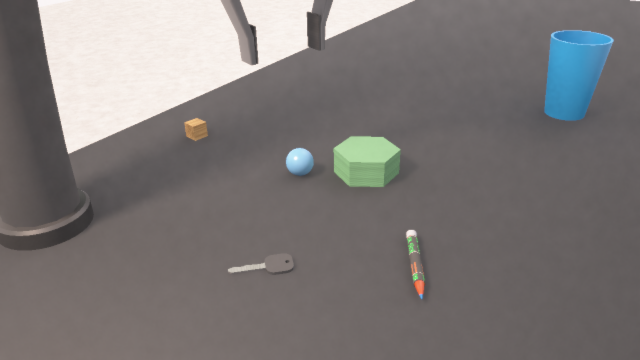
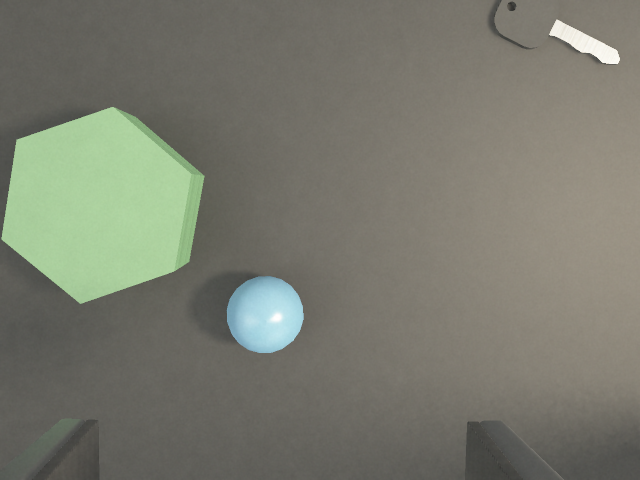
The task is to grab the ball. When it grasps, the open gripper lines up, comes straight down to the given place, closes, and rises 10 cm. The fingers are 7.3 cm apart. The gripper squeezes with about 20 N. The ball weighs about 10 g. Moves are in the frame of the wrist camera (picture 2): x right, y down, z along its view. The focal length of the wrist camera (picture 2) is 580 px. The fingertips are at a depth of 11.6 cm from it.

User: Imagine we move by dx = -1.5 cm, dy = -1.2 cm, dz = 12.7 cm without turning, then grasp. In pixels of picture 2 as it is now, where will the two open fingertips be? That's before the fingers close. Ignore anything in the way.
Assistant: [180, 320] and [354, 322]

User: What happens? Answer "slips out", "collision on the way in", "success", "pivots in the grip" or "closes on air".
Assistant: success

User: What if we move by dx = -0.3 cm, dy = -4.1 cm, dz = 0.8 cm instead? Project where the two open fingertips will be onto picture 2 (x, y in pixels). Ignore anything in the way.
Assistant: [100, 262] and [442, 267]
